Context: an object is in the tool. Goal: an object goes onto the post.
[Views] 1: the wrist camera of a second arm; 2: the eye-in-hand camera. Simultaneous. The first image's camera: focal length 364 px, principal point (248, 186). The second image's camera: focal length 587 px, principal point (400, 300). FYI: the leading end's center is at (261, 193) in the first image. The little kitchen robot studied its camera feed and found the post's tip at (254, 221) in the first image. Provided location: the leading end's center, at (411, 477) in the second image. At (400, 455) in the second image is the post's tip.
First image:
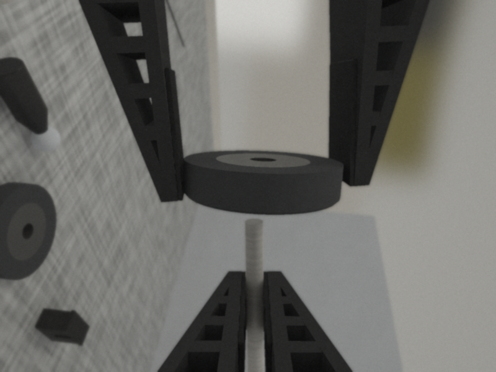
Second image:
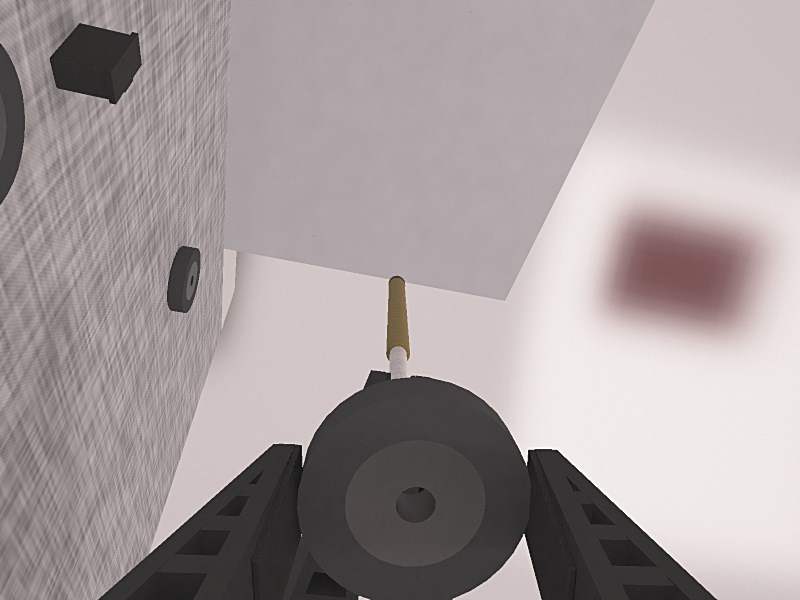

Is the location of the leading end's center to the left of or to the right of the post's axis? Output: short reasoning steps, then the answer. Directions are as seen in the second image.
Leading end at (411, 477), post at (400, 455)
Gap along the axis ≈ 8.5 mm
Pushed straight on, it lands at (410, 456)
Its miss has a component of 10.2 px to the right
Scale that way ≈ 4.59 px/mm
Offset = 10.2 / 4.59 = 2.2 mm
Final answer: Right

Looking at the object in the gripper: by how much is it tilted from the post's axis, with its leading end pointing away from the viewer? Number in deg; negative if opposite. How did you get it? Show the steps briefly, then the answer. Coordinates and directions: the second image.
If it were straight, the object would be seen about 32° from end-on
It's seen about 30° from end-on
Its back end leans 32 - 30 = 2° toward the viewer, so its leading end points away from the viewer
Final answer: 2

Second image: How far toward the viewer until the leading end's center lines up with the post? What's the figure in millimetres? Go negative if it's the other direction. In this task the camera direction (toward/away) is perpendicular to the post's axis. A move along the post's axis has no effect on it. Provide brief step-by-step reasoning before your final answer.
The second image: leading end at (411, 477), post at (400, 455)
The first image: leading end at (261, 193), post at (254, 221)
Let g be the gap along the axis, d the offset away from the second image's camera, and s the offset to the right in the second image
s ≈ 2.2 mm
In the second image it looks 4.5 mm out along the axis: 0.49 g + 0.87 d - 0.01 s = 4.5
In the first image it looks 8.0 mm out along the axis: 0.94 g - 0.34 d + 0.06 s = 8.0
Solving: g = 8.5 mm, d = 0.4 mm
Final answer: 0.4
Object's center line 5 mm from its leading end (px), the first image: (262, 176)
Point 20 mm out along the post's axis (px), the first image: (253, 154)
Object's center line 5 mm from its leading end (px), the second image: (413, 491)
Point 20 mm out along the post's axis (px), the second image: (401, 510)
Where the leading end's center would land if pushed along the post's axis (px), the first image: (261, 221)

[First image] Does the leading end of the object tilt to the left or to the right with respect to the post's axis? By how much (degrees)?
3 degrees left

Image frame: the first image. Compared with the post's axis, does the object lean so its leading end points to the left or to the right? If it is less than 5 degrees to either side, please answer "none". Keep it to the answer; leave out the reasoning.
none
